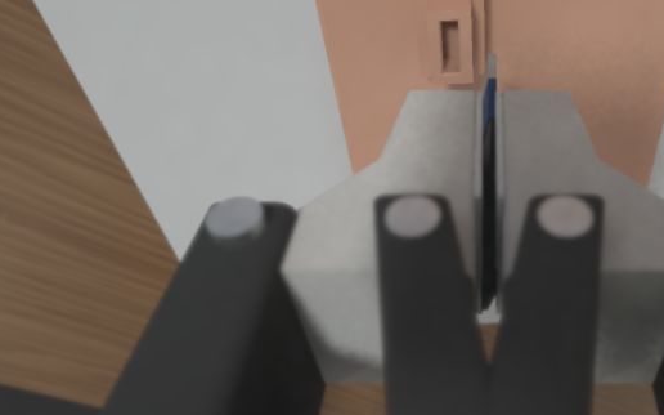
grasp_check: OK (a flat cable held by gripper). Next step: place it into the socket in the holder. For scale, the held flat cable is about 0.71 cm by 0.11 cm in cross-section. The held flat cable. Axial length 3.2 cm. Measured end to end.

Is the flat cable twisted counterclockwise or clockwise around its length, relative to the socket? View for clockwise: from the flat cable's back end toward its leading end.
Clockwise
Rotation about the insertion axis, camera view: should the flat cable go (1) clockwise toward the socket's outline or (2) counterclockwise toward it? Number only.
2
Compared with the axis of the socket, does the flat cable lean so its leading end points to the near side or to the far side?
Near side
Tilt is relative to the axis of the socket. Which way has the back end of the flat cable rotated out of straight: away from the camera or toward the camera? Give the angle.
Away from the camera, 17.8°
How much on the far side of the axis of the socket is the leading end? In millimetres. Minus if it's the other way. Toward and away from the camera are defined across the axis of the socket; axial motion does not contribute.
+0.5
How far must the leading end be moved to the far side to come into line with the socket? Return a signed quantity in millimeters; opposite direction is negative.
-0.5
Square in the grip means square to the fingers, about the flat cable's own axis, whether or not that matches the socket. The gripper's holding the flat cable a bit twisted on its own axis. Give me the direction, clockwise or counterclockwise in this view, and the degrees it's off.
Clockwise, 8.7°
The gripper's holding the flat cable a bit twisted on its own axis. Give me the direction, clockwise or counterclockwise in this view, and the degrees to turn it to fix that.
Counterclockwise, 8.7°
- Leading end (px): (488, 70)
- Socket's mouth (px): (450, 48)
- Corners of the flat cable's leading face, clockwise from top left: (488, 53), (496, 53), (488, 86), (480, 85)
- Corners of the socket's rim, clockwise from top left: (440, 22), (458, 22), (460, 73), (443, 74)
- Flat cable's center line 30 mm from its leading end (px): (489, 283)
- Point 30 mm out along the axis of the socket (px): (454, 202)
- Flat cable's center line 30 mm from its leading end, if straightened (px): (505, 239)
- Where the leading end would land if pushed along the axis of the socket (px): (486, 49)
